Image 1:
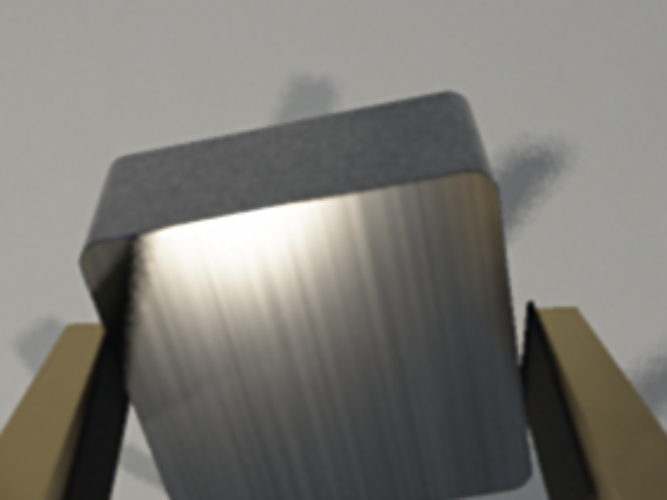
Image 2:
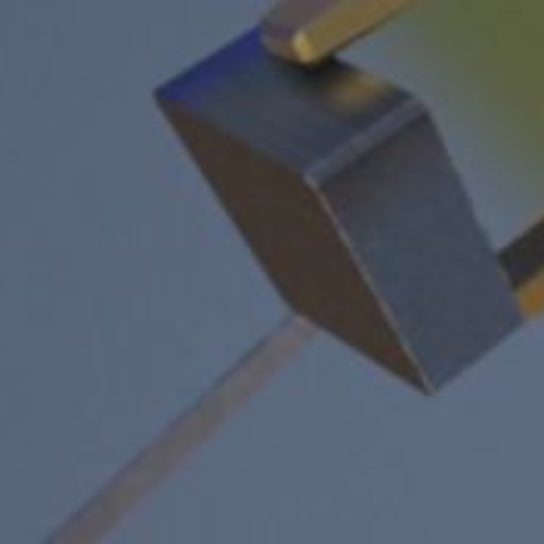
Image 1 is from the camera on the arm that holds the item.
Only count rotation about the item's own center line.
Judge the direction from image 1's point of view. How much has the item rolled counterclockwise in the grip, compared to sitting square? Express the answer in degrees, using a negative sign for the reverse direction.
10

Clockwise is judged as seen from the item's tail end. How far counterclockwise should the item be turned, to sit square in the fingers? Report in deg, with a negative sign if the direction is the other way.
-10

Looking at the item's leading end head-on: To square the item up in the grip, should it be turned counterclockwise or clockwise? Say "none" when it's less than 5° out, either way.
Counterclockwise

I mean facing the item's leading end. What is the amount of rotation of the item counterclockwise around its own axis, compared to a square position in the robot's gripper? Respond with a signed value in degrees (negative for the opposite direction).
-10
